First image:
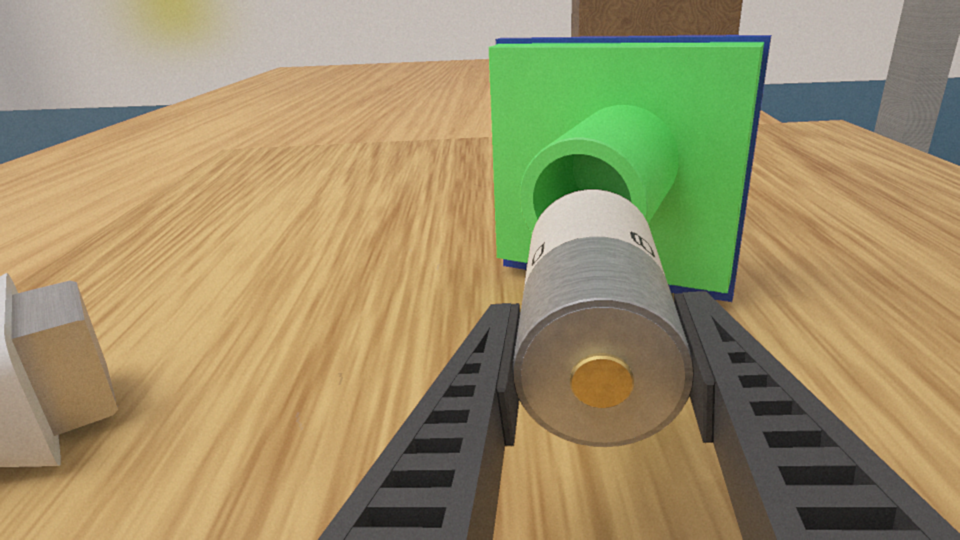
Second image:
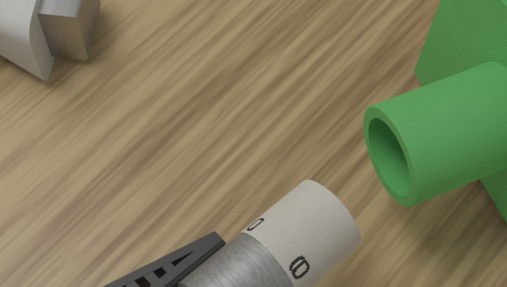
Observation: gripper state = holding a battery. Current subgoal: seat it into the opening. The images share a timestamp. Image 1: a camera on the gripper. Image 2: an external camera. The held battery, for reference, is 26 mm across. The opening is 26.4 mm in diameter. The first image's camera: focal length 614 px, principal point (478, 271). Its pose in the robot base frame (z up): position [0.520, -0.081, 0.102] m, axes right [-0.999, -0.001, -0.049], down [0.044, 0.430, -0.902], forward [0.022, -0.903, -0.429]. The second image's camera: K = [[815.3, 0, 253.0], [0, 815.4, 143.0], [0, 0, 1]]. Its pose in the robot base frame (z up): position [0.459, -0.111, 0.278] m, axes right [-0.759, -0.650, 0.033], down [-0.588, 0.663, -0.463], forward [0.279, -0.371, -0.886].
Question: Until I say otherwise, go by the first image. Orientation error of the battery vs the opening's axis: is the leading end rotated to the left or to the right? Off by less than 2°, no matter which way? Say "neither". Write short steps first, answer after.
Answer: Leading end at (590, 246)
50 mm back along its center line: (601, 378)
If it were straight, that would be at (495, 368)
The difference has a component of 102.8 px to the right
At about 6.56 px/mm, that's 102.8 / 6.56 = 15.7 mm
Its back end leans asin(15.7 / 50) = 18° that way, so its leading end points to the left
So: Left
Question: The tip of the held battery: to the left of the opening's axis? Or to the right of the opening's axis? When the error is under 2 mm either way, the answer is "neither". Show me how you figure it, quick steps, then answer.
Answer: Leading end at (590, 246), opening at (580, 204)
Gap along the axis ≈ 25.3 mm
Pushed straight in, it lands at (619, 209)
Its miss has a component of 39.5 px to the right
Scale that way ≈ 3.88 px/mm
Offset = 39.5 / 3.88 = 10.2 mm
So: Right
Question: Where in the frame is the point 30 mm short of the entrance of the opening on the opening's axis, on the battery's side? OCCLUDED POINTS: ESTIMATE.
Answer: (539, 247)
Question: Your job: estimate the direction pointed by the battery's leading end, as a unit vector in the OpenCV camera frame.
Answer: [0.13, -0.42, 0.90]
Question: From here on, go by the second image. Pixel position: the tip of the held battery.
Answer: (331, 213)
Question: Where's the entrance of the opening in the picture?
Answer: (388, 156)
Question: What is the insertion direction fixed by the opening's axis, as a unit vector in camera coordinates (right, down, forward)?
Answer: [0.92, -0.34, 0.21]
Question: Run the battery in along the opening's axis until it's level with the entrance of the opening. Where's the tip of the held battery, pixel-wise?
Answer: (403, 184)
